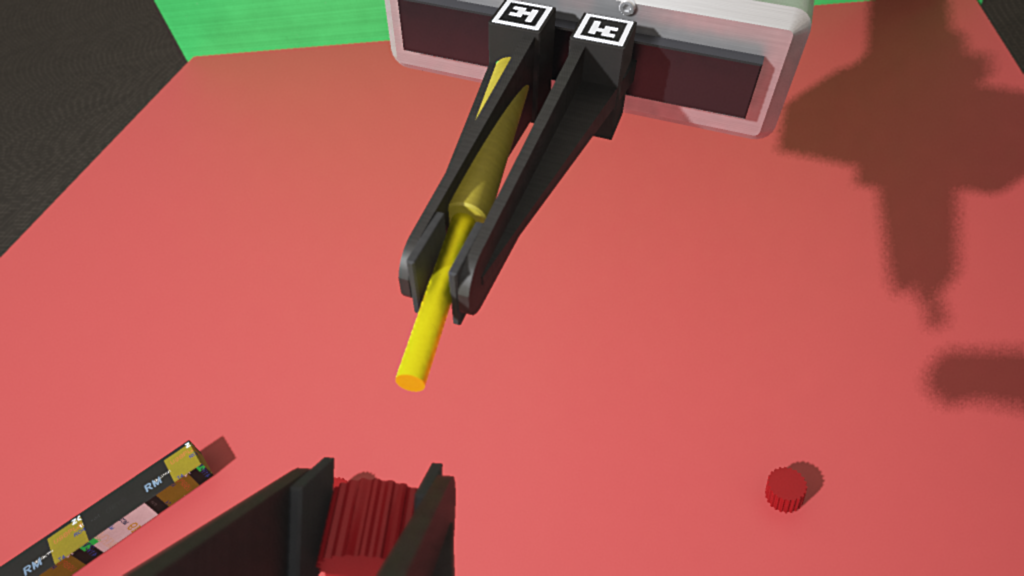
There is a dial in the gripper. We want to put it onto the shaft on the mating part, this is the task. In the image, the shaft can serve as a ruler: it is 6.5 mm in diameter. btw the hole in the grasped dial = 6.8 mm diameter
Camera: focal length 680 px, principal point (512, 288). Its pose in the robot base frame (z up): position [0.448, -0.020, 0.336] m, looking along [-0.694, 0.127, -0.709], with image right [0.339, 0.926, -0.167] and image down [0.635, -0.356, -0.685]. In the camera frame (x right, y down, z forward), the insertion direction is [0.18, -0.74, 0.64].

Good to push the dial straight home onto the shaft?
Not yet. Tilt the dial's tail end 7.4° to the left, pivoting on its leading end. Shift the dial 2 mm to the left and 1 mm away from the viewer. Then slide it straight on.
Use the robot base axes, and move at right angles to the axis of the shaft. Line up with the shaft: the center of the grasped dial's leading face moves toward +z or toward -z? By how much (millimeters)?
1 mm -z
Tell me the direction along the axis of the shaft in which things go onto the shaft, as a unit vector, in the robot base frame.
[-0.86, 0.51, 0.02]
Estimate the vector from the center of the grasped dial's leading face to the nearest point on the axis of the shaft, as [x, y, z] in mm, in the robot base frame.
[-1.2, -2.0, -0.5]
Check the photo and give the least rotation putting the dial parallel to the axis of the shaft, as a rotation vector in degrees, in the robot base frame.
[-2, -2, -7]
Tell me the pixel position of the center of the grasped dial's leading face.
(382, 498)
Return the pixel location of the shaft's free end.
(410, 383)
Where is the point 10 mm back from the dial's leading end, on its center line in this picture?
(372, 553)
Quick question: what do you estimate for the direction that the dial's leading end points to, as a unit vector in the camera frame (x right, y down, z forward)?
[0.06, -0.77, 0.63]
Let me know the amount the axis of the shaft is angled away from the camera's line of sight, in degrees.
59.9
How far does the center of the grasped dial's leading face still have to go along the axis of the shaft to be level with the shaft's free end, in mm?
26 mm
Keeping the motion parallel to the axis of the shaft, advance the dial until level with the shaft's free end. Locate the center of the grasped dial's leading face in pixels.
(419, 382)
